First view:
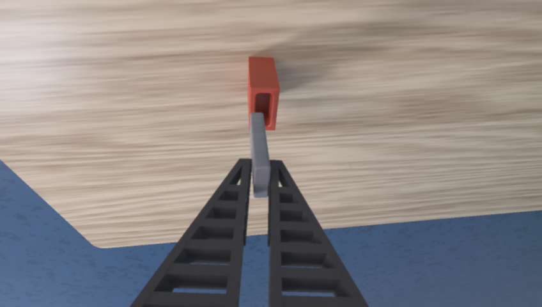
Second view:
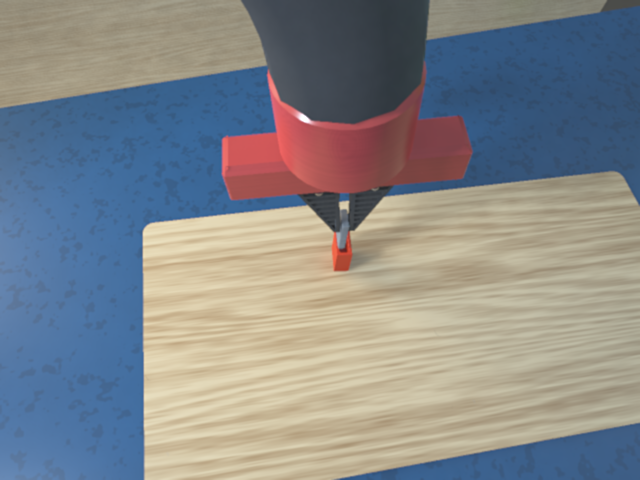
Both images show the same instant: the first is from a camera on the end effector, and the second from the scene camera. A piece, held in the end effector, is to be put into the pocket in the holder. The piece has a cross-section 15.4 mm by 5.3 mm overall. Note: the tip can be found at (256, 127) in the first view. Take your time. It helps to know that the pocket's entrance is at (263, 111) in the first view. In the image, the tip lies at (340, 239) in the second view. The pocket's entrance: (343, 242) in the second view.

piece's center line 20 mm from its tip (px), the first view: (259, 160)
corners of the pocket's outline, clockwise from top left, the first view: (256, 93), (273, 94), (270, 126), (254, 126)
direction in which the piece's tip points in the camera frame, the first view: [-0.10, -0.67, 0.73]
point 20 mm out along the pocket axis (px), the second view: (346, 229)
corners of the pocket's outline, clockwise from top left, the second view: (337, 233), (346, 232), (349, 252), (339, 252)
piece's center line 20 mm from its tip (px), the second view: (343, 225)
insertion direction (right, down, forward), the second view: [-0.06, 0.48, 0.87]
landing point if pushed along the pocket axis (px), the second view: (339, 245)
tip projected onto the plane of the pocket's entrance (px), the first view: (255, 115)
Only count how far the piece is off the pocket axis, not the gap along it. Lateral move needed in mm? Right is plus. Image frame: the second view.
2.8 mm
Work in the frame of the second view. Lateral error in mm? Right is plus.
-2.8 mm
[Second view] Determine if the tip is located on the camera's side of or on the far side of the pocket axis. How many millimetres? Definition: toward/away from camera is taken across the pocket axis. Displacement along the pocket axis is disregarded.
3.1 mm to the camera's side
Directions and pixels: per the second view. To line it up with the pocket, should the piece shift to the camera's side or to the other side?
the other side
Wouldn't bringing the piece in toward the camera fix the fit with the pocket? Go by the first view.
Yes
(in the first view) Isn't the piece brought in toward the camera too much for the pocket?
No
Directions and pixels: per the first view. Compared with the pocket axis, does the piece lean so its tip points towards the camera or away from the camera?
away
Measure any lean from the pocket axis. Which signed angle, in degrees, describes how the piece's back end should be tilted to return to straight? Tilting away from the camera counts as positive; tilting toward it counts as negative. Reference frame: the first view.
+2°
